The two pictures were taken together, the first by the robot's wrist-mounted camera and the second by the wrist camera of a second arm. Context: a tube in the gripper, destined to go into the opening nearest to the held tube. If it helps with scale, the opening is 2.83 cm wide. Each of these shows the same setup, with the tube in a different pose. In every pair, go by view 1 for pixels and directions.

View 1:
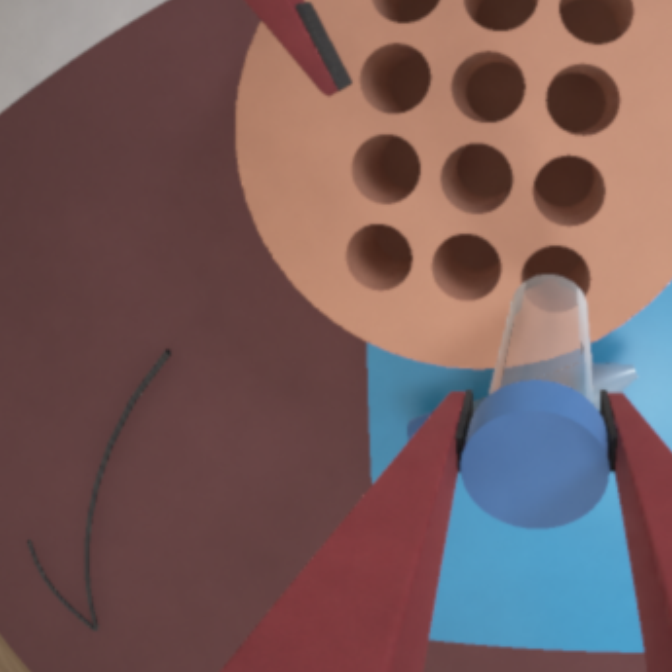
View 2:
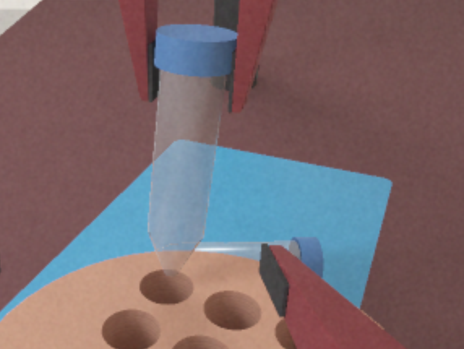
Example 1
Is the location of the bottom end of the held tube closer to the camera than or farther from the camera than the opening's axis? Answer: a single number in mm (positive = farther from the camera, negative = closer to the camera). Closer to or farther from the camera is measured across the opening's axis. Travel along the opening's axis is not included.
0
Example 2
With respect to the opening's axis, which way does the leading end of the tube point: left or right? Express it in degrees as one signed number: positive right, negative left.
3

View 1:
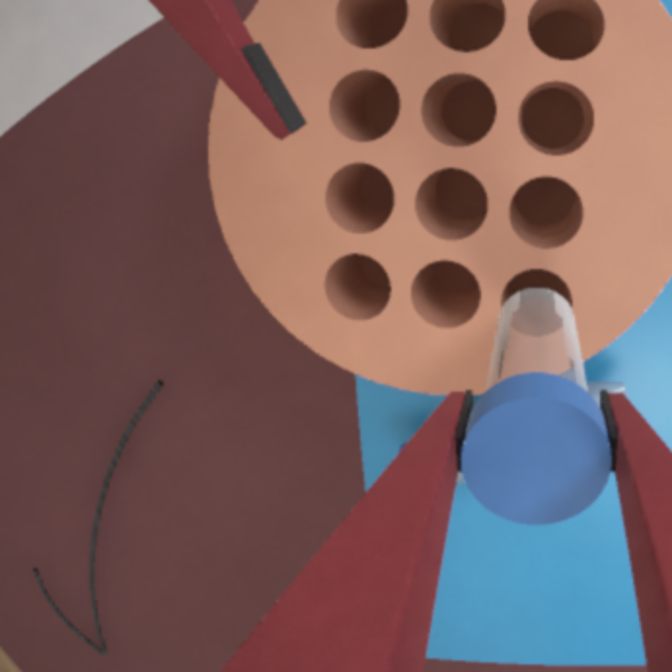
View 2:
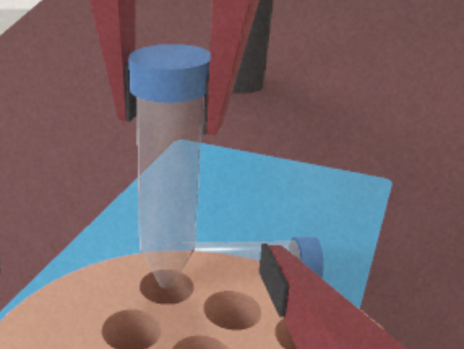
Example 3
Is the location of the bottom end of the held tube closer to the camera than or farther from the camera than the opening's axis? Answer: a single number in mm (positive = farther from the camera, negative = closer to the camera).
0
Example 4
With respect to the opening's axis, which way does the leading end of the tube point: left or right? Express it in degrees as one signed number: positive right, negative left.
0

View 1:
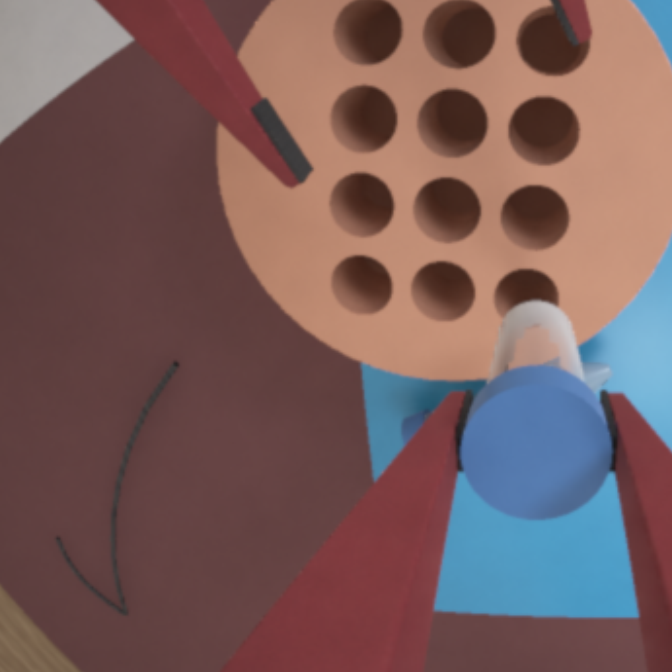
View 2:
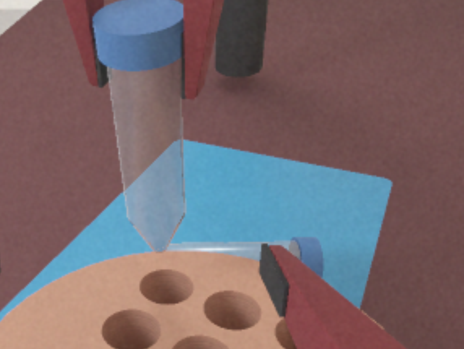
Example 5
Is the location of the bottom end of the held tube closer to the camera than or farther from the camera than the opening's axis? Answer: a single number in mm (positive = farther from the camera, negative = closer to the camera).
0

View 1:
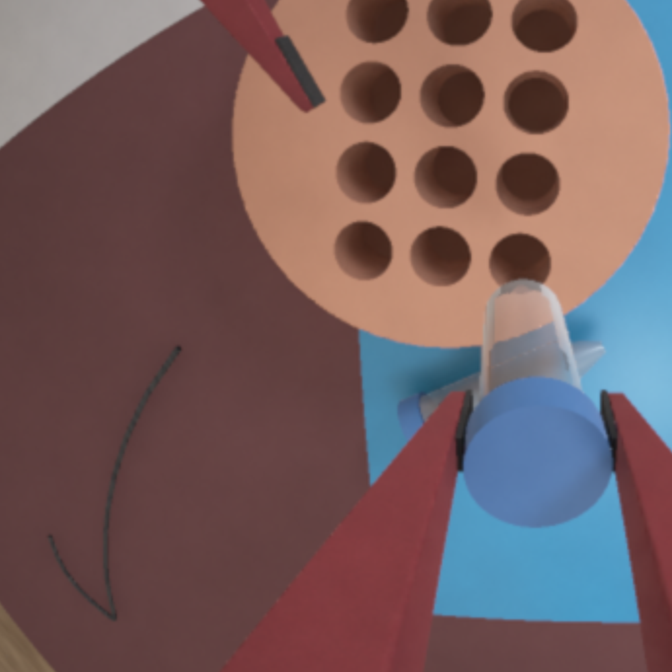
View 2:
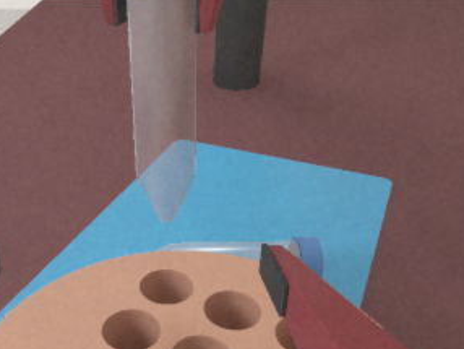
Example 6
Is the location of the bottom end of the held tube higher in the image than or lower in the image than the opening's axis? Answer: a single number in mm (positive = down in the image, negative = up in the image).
2
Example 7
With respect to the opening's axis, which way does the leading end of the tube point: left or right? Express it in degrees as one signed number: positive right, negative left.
-3

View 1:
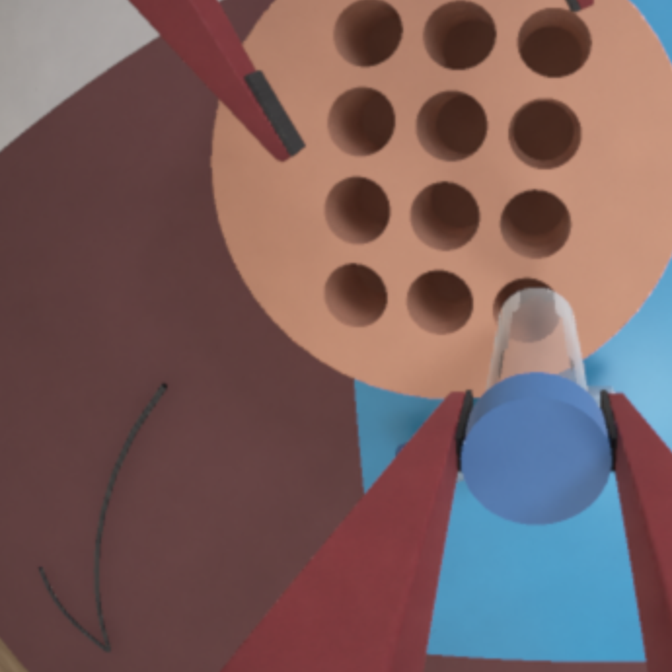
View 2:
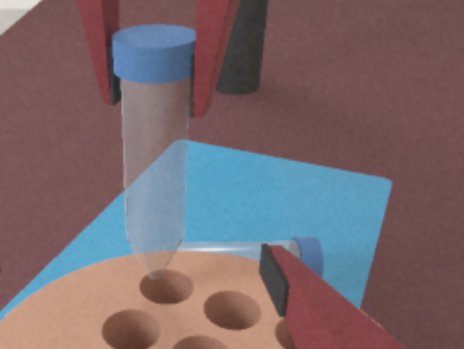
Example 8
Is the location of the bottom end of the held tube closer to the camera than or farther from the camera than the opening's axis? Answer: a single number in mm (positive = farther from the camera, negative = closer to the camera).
-6
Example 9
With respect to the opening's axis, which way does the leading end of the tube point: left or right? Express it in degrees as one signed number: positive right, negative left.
0
